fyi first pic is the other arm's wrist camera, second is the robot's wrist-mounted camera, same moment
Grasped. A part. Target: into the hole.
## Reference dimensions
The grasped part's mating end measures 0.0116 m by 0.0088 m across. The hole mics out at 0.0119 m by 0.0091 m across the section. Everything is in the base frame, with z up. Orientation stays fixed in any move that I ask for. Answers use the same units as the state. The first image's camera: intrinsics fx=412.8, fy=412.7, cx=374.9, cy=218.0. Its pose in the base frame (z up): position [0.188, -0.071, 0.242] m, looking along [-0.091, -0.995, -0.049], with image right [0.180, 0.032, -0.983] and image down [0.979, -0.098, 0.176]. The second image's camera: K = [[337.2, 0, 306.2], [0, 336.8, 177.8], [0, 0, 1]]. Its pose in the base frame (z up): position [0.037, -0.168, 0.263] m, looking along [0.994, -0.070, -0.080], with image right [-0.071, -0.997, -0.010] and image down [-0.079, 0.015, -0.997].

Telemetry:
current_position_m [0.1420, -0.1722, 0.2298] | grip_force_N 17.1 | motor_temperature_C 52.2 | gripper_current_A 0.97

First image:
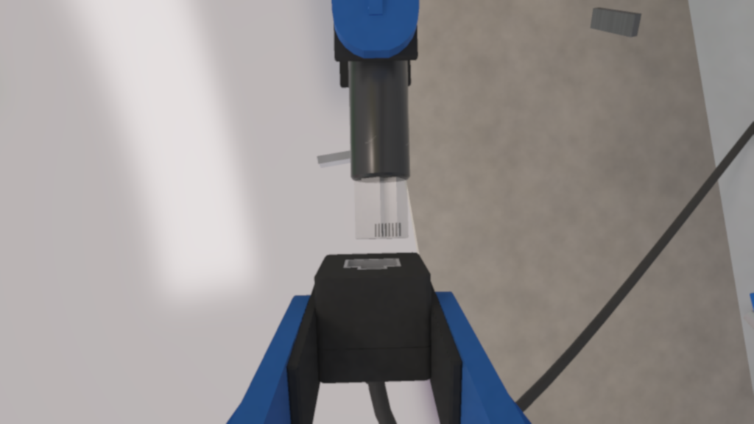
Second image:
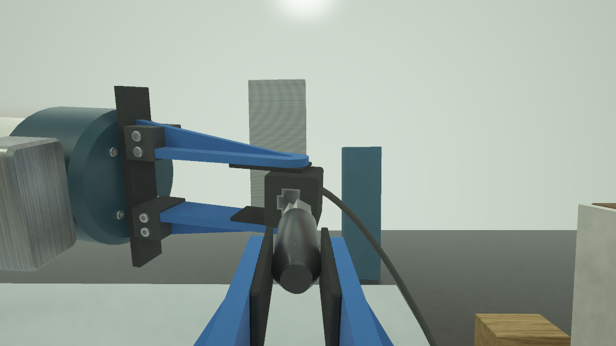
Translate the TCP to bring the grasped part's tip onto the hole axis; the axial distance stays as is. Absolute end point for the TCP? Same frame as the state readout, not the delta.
[0.1424, -0.1683, 0.2326]
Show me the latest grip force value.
17.1 N
